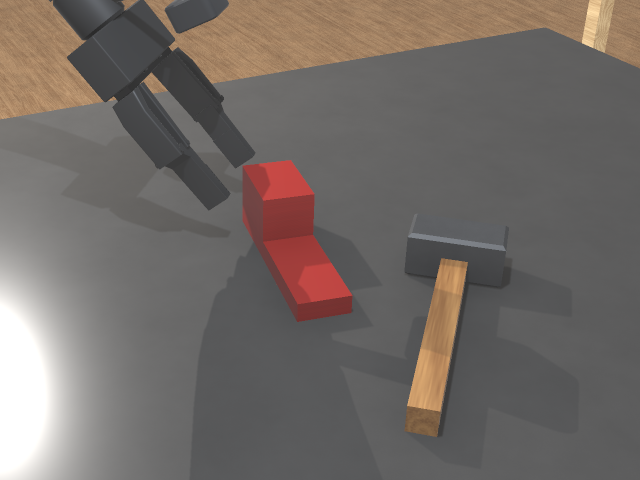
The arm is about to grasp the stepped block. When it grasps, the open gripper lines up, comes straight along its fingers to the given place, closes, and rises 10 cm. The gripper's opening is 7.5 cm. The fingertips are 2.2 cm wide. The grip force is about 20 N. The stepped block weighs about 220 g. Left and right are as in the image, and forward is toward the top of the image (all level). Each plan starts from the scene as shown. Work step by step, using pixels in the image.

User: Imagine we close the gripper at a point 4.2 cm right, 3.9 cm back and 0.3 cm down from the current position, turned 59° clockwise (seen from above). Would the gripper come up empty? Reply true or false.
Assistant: Open fingertips: (236, 211) and (319, 199)
Their height above the table: 3.7 cm
Way in: clear.
The fingers overlap it by 3.4 cm from their tips.
Width at the pads: 4.5 cm
Once gripped, the pads press on it head-on.
Weight: about 220 g
Center of mass: (285, 227)
The pads can hold that.
Answer: false

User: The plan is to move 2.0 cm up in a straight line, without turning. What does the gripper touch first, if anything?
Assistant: Path of the gripper's tip: (233, 180) to (232, 160)
Height above the table: 4.0 cm to 6.1 cm
Nothing is in the way.
Answer: Nothing

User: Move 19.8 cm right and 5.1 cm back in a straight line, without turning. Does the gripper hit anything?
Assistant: Path of the gripper's tip: (233, 180) to (459, 214)
Height above the table: 4.0 cm to 4.0 cm
After 2.4 cm, a finger hits the stepped block at (256, 197).
Answer: Yes.
